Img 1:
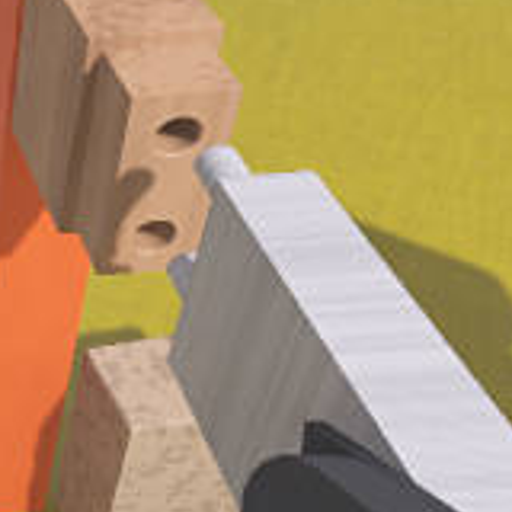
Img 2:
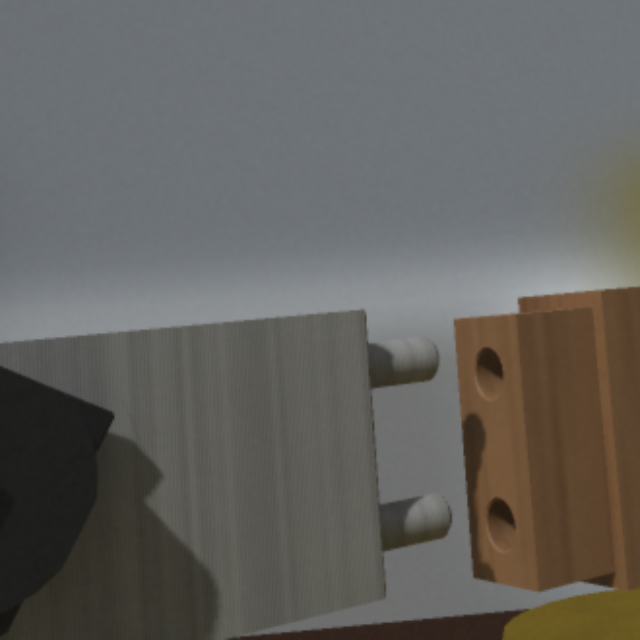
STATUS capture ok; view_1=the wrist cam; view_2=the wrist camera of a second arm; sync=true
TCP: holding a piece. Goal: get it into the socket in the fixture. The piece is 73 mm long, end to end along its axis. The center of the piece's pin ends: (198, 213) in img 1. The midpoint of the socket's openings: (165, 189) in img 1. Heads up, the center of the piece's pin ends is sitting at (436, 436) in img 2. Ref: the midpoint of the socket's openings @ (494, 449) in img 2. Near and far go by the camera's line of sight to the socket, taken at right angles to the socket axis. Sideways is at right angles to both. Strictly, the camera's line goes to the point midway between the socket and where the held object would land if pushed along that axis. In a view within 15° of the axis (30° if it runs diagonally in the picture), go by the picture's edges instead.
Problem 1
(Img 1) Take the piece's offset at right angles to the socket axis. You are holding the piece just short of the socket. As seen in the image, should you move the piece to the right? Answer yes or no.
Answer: No
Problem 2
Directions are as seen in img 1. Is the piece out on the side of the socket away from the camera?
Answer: No
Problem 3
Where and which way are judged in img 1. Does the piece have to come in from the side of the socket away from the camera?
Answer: No
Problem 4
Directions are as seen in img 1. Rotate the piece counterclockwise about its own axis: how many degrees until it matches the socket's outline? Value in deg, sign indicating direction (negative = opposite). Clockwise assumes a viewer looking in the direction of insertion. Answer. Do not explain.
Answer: 0
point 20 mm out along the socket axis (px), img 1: (227, 293)
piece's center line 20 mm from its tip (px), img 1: (267, 329)
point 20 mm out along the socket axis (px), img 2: (344, 475)
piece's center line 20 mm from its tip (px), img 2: (276, 463)
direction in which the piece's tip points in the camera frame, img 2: [0.79, 0.00, 0.61]
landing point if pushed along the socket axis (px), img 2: (495, 426)
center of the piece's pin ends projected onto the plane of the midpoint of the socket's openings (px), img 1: (173, 173)
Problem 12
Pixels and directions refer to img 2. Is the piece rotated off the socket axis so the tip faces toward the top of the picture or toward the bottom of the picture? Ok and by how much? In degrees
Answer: 0°
